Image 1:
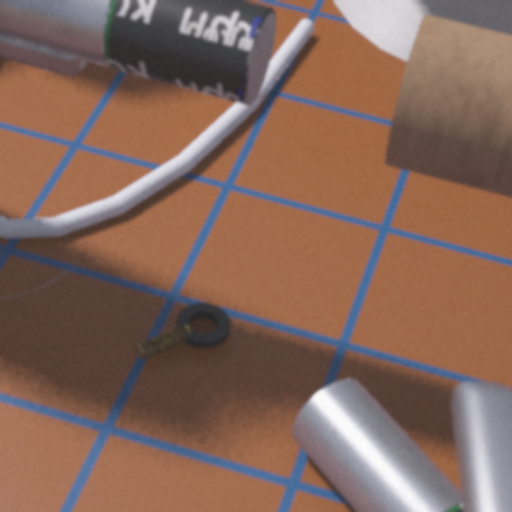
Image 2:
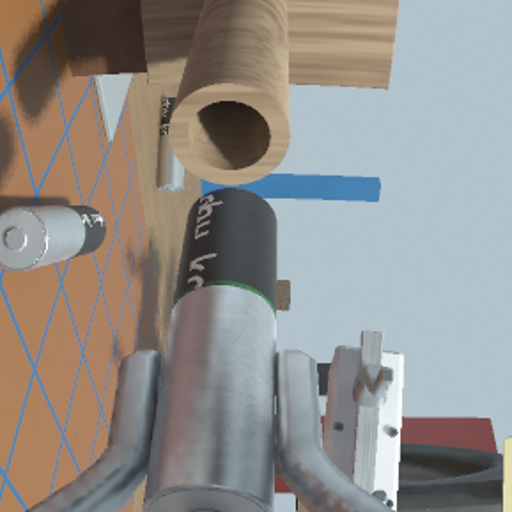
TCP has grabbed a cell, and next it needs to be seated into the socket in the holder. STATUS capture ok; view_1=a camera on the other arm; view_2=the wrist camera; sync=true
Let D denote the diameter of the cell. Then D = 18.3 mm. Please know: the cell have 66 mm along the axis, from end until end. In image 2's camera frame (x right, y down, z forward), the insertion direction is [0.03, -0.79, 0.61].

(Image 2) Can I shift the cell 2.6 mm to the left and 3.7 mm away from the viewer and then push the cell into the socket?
Not yet. That move goes the wrong way. Shift the cell 2.6 mm to the left and 3.7 mm toward the viewer. Then push it straight in.
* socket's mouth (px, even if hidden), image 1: (405, 91)
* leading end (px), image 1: (262, 57)
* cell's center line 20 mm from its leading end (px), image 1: (162, 30)
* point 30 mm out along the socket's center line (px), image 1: (253, 52)
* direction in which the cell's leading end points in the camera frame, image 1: [0.95, 0.30, -0.12]
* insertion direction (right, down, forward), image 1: [0.96, 0.27, -0.11]
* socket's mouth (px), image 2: (229, 136)
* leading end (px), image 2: (232, 223)
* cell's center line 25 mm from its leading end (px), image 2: (224, 310)
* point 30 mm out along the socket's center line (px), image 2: (219, 216)
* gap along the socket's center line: 27.3 mm
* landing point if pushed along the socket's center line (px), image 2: (238, 150)
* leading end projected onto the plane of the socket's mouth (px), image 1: (402, 93)
